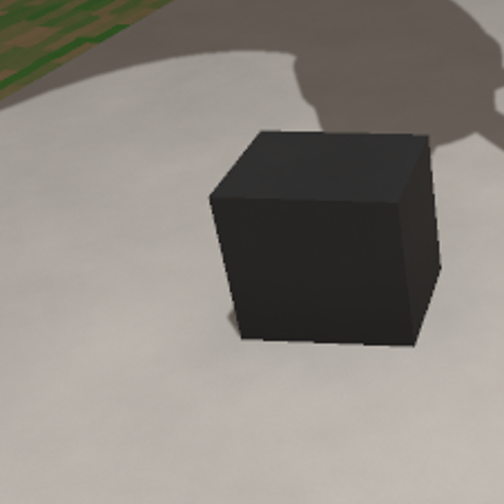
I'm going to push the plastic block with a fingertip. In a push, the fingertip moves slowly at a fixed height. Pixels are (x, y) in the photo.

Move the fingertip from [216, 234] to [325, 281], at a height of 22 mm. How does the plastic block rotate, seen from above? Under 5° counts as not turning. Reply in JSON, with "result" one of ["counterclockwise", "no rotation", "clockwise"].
{"result": "counterclockwise"}
